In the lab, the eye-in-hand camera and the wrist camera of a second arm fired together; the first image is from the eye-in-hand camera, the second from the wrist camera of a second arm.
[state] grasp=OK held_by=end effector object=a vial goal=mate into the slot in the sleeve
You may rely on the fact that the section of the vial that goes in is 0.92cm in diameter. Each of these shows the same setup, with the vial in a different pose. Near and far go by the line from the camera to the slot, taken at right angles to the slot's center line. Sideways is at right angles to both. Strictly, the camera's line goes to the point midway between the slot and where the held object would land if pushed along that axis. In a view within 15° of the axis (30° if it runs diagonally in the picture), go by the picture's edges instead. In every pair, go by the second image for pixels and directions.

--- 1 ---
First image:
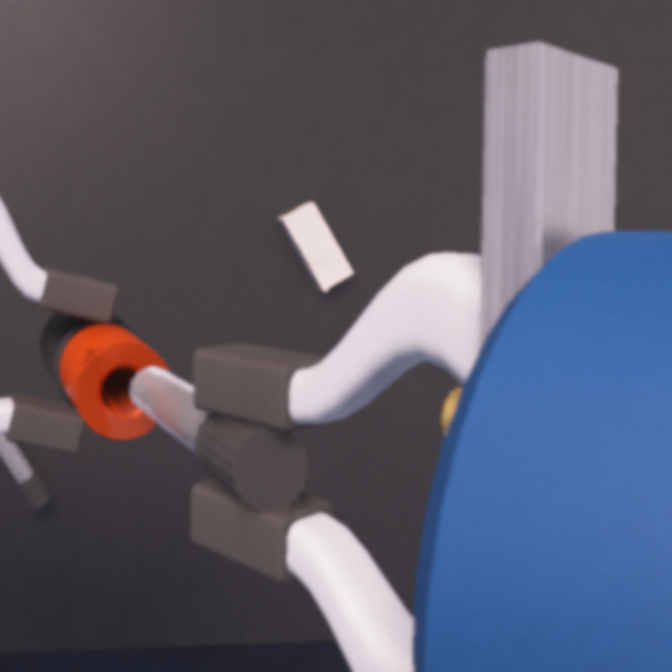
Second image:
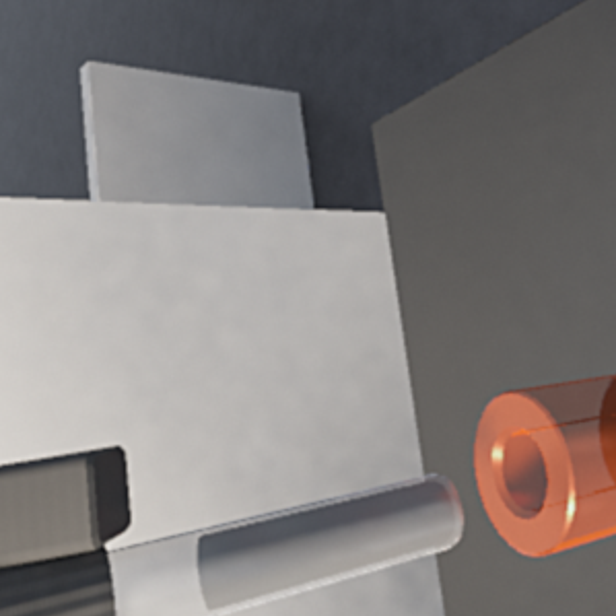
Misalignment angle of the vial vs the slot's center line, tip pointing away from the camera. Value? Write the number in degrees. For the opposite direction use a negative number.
-4

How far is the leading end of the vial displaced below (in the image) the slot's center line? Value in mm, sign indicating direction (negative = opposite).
2

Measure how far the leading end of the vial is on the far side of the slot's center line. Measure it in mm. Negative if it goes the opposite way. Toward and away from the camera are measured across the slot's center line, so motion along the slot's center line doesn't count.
4

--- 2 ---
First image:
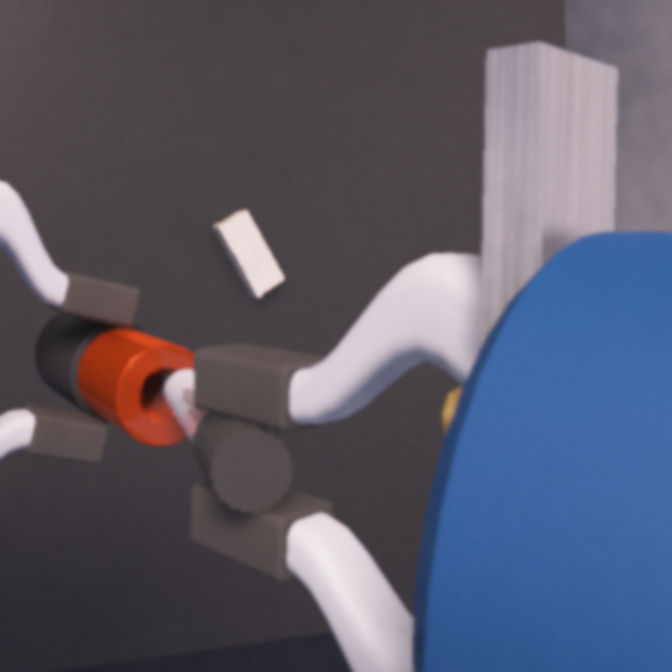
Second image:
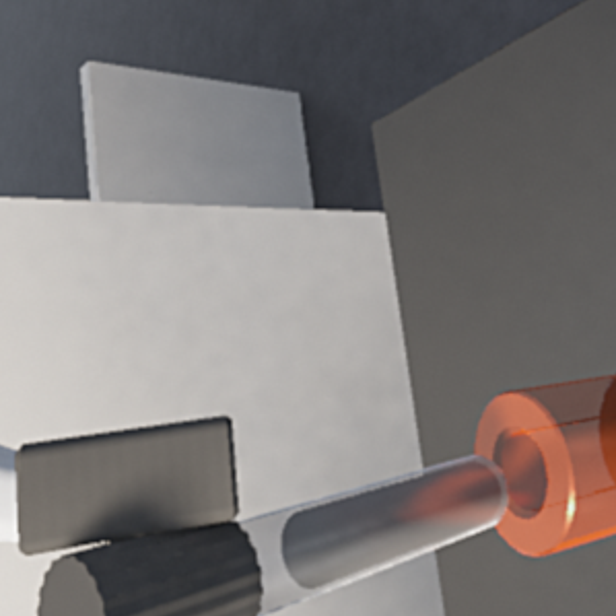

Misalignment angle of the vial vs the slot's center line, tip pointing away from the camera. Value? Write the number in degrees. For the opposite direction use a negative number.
17

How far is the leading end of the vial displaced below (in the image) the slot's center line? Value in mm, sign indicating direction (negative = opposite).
1

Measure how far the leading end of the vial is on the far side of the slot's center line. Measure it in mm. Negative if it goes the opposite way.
3

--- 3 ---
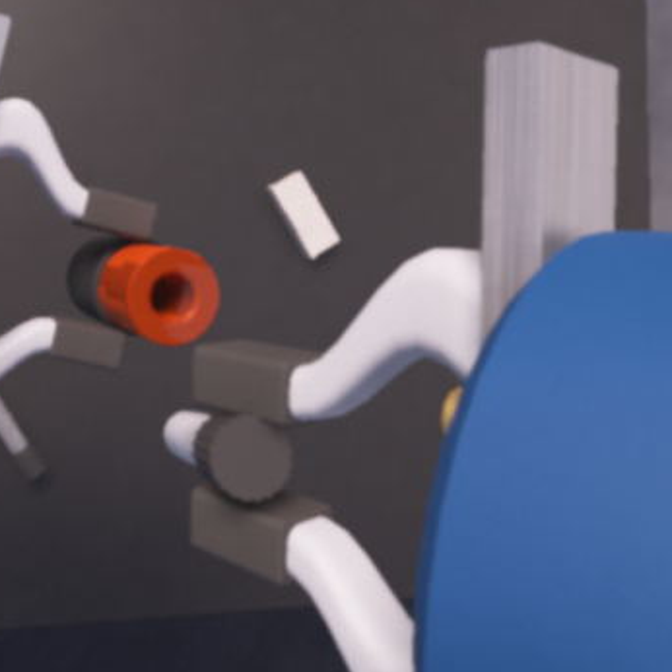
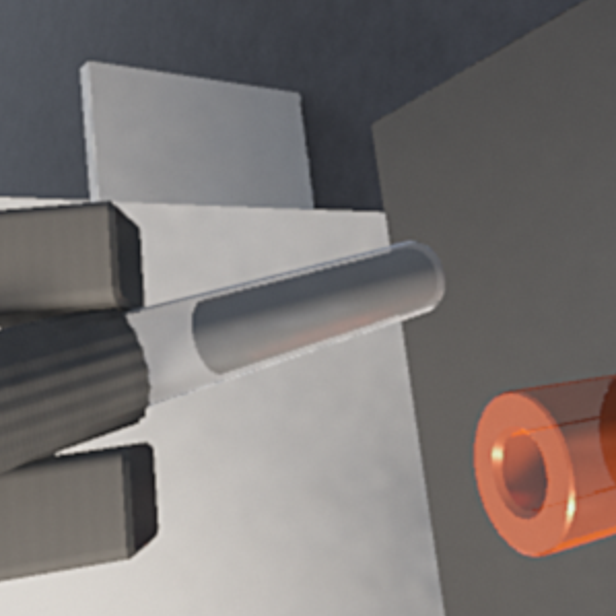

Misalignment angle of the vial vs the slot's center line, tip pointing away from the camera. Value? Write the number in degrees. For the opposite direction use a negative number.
11

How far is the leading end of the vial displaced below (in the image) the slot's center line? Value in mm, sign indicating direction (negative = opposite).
-27
